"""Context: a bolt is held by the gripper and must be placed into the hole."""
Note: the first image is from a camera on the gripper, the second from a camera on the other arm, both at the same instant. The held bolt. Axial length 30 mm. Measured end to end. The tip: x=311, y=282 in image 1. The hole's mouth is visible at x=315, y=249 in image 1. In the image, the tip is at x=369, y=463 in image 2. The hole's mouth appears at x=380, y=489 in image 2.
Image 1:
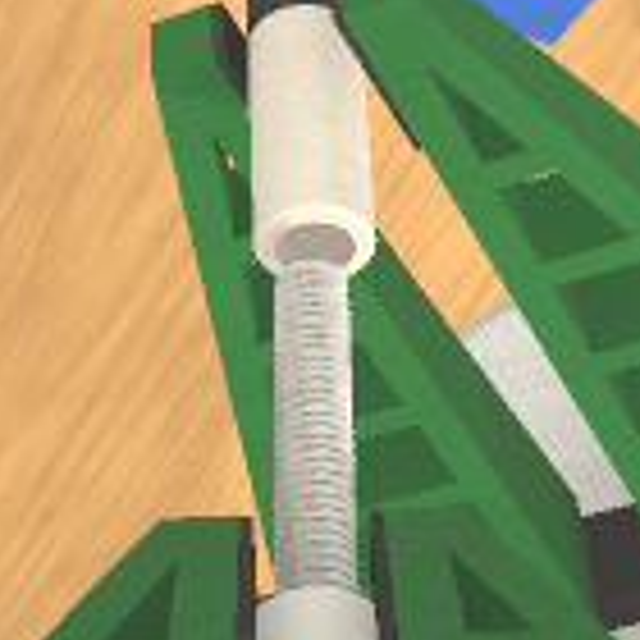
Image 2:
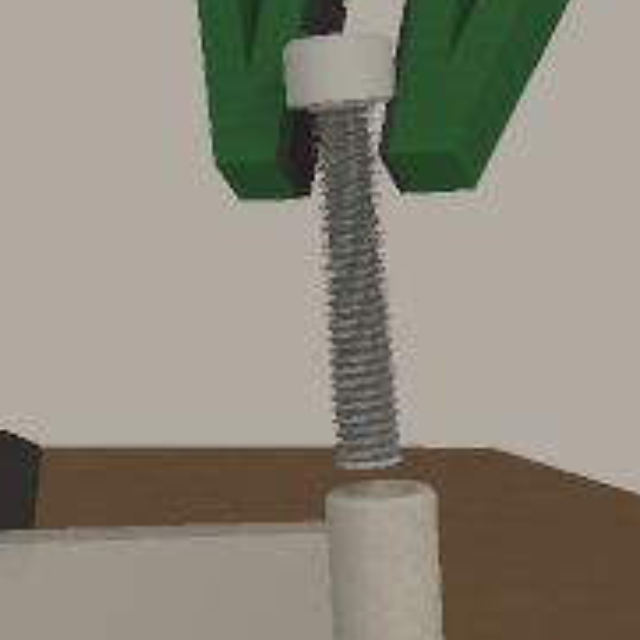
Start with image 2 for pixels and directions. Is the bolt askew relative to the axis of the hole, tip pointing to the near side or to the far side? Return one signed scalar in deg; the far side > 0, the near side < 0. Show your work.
If it were straight, the bolt would be seen about 80° from end-on
It's seen about 81° from end-on
Its tail end leans 81 - 80 = 1° to the far side, so its tip points to the near side
=> -1
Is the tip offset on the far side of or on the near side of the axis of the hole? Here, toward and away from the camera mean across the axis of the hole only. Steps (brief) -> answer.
Image 2: tip at x=369, y=463, hole at x=380, y=489
Image 1: tip at x=311, y=282, hole at x=315, y=249
Let g be the gap along the axis, d the offset away from image 2's camera, and s the offset to the right in image 2
s ≈ -0.7 mm
In image 2 it looks 1.9 mm out along the axis: 0.98 g + 0.19 d = 1.9
In image 1 it looks 2.2 mm out along the axis: 0.77 g - 0.6 d - 0.23 s = 2.2
Solving: g = 2.1 mm, d = -0.7 mm
=> near side
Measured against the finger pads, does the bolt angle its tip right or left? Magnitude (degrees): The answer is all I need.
right, 2°
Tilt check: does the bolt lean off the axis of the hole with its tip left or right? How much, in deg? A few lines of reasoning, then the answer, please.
Tip at x=369, y=463
30 mm back along its center line: x=337, y=42
If it were straight, that would be at x=346, y=41
The difference has a component of 9.2 px left
At about 14.2 px/mm, that's 9.2 / 14.2 = 0.6 mm
Its tail end leans asin(0.6 / 30) = 1° that way, so its tip points right
=> right, 1°
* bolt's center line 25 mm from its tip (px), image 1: x=316, y=611
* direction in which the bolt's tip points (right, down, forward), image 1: [0.02, -0.73, 0.69]
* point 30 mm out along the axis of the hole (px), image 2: x=357, y=71
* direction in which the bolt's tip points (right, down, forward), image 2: [0.08, 0.99, 0.12]
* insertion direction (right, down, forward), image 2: [0.06, 0.99, 0.14]
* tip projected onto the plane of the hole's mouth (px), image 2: x=371, y=491
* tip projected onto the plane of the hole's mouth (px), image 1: x=310, y=257
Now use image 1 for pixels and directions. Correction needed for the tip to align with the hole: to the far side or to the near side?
near side
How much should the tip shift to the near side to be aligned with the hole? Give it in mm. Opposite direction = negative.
+0.9
